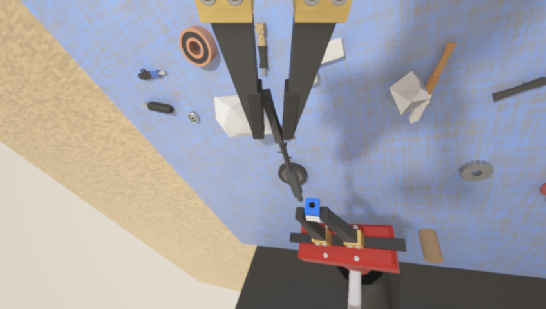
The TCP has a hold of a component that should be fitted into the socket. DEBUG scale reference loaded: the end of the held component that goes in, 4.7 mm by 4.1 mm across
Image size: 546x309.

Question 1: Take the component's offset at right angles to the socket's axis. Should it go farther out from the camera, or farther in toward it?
Farther in toward the camera, 5 mm.
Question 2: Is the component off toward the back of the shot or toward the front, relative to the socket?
Toward the back
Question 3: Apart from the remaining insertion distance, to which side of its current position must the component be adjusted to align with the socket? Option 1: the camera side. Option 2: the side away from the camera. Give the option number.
1
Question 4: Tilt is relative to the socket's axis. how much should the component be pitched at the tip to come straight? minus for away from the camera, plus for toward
-13°
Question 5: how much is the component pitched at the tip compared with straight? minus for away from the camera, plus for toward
+13°
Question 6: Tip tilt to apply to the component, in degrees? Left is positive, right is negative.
+2°
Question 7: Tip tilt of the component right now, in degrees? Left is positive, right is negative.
-2°
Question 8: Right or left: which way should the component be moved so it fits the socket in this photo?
right
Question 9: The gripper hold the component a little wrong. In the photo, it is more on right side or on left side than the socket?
Left side
